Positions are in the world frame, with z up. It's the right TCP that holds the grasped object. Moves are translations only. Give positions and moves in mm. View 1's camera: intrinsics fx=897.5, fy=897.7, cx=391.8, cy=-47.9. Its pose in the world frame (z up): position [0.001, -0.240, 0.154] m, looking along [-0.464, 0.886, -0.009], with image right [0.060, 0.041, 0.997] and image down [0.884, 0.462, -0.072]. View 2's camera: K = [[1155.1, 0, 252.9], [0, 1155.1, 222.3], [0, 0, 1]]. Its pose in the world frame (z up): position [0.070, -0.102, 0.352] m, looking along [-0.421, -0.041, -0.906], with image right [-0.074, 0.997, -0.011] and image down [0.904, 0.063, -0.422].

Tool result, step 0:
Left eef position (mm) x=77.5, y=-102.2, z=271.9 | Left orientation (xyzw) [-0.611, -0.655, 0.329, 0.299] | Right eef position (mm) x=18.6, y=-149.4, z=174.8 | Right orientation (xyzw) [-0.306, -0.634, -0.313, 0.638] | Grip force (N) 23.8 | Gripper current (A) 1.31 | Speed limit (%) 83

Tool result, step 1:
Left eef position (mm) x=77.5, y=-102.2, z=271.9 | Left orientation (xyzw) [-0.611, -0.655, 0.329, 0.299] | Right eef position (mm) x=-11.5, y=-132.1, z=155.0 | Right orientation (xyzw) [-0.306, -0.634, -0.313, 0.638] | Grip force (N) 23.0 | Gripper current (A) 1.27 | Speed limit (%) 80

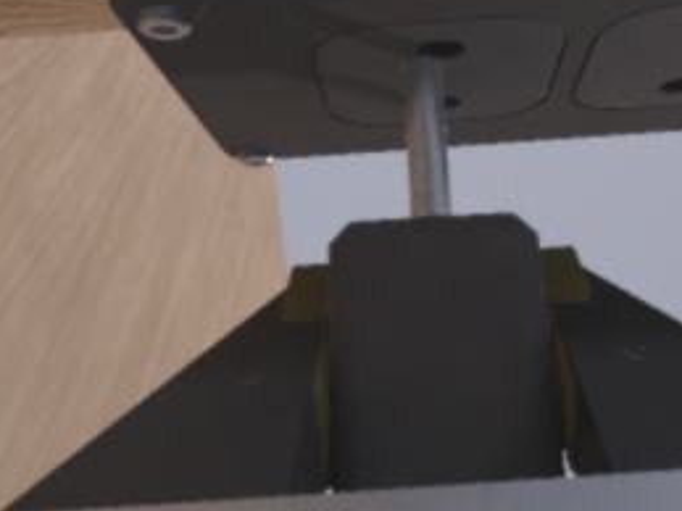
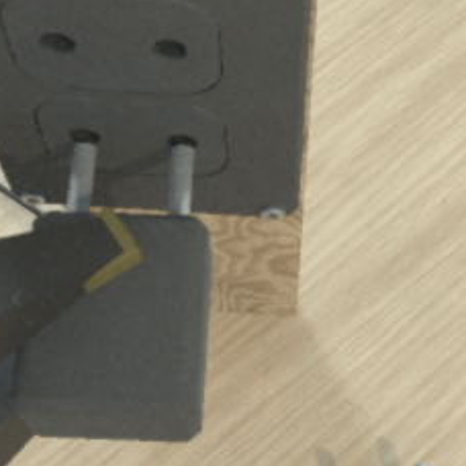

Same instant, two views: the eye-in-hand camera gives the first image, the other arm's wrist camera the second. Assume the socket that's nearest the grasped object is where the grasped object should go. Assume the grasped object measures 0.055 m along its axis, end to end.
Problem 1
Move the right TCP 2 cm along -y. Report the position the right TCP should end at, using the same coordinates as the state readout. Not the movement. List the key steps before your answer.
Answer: Now at x=-11.5, y=-132.1, z=155.0
Move by x=0.0, y=-20.0, z=0.0
x: -11.5 + 0.0 = -11.5
y: -132.1 - 20.0 = -152.1
z: 155.0 + 0.0 = 155.0
Answer: x=-11.5, y=-152.1, z=155.0
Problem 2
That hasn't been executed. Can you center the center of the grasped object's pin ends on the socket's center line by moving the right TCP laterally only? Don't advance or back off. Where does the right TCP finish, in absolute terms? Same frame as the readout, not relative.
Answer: x=-11.5, y=-132.2, z=156.9
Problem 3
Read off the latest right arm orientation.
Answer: [-0.306, -0.634, -0.313, 0.638]
